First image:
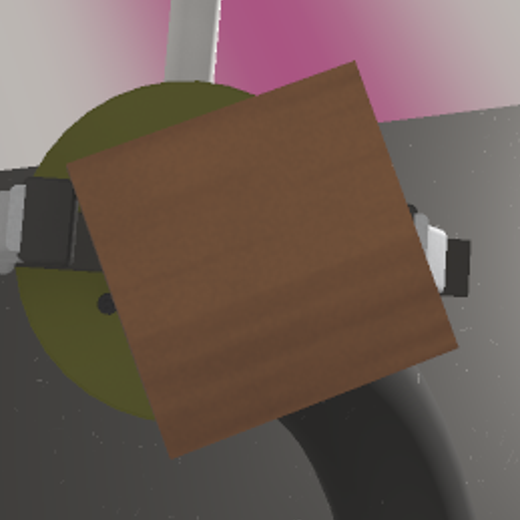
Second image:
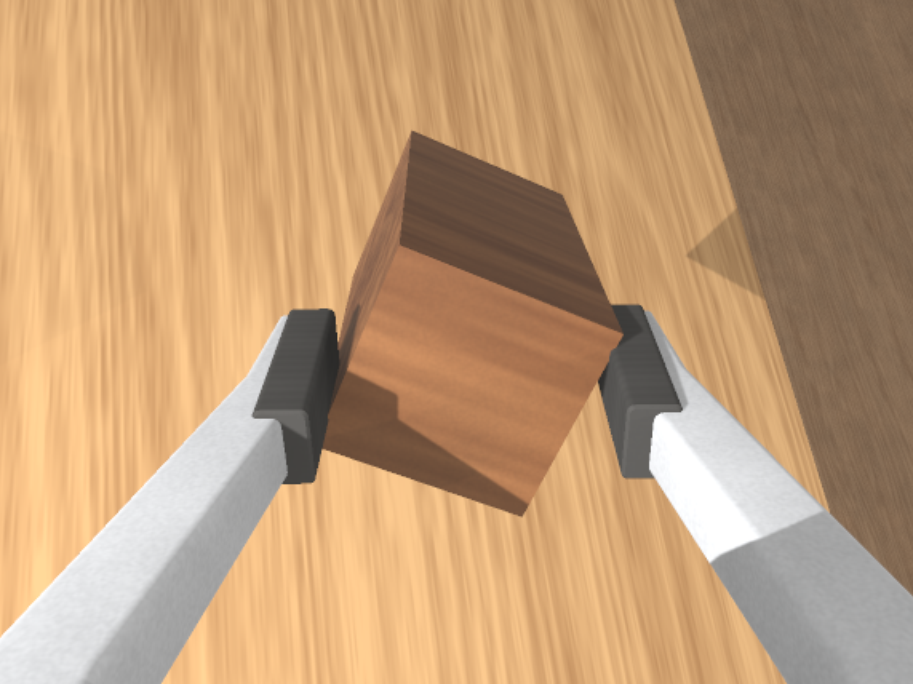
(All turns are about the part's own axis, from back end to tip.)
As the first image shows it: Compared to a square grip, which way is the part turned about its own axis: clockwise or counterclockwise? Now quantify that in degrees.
Counterclockwise, 24 degrees
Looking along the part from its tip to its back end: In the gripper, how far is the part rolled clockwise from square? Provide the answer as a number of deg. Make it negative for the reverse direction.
-24
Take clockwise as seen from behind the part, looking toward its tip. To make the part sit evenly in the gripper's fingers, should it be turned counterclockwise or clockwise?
Counterclockwise
